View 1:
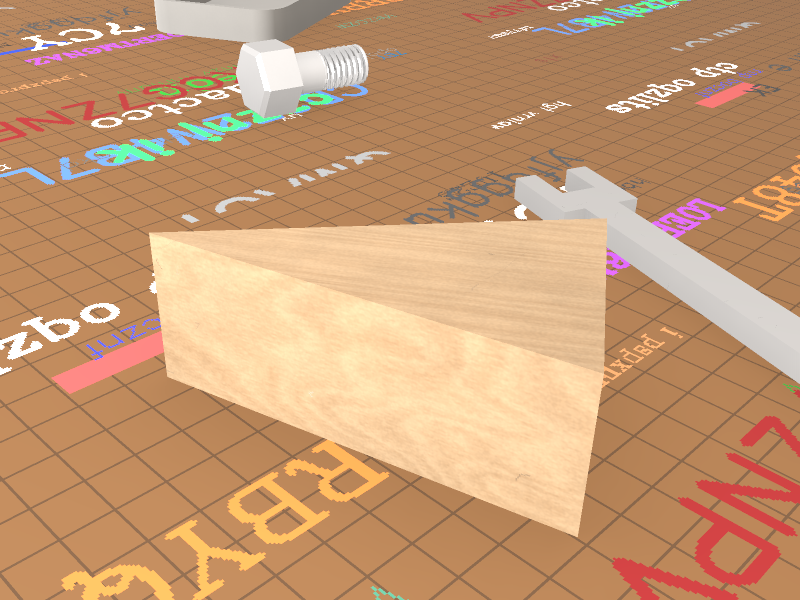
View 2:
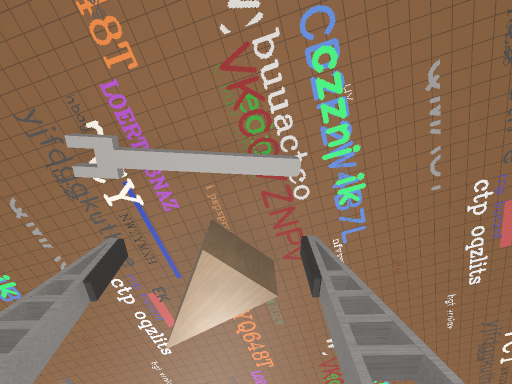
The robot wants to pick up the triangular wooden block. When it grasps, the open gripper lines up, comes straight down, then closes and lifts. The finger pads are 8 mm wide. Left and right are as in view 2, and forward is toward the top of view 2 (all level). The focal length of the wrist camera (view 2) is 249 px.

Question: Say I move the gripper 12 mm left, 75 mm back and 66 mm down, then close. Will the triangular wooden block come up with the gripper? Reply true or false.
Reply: false

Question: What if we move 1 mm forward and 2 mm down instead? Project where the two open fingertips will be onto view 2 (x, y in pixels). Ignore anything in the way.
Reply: (128, 240) and (299, 237)

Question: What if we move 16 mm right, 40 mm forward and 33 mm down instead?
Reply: (179, 126) and (330, 125)

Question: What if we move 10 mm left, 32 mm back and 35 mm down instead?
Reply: (150, 254) and (268, 253)

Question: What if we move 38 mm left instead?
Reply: (25, 248) and (201, 245)

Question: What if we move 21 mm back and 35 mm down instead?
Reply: (163, 239) and (286, 238)

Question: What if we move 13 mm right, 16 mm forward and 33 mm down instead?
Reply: (179, 177) and (317, 175)

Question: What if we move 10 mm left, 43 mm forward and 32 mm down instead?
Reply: (115, 119) and (270, 118)
